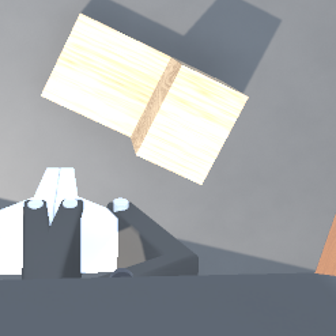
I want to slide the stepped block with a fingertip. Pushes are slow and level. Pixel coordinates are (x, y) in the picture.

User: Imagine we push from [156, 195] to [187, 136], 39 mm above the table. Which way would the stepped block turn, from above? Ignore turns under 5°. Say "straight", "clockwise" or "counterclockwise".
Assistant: counterclockwise
